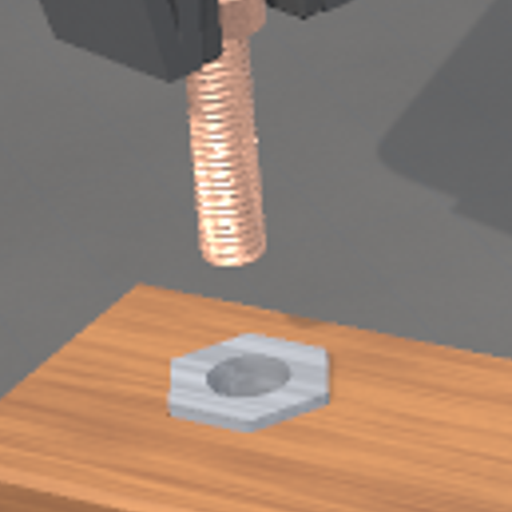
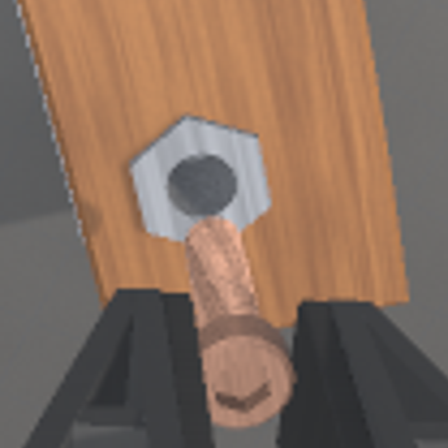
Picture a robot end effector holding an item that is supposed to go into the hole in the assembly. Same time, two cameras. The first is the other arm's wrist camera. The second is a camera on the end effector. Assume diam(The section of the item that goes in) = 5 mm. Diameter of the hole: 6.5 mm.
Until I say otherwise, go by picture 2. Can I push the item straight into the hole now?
Yes. It's lined up and straight, so push it straight in.
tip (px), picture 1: (233, 252)
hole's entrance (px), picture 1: (248, 376)
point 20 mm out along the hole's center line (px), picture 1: (227, 142)
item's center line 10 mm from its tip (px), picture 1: (223, 133)
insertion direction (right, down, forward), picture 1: [0.04, 0.90, 0.43]
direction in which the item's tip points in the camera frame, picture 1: [0.04, 0.90, 0.43]
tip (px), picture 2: (212, 241)
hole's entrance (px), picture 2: (202, 186)
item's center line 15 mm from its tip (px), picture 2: (230, 331)
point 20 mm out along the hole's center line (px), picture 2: (224, 290)
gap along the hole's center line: 10.6 mm
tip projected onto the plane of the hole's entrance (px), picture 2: (201, 190)
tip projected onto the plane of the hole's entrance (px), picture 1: (244, 374)
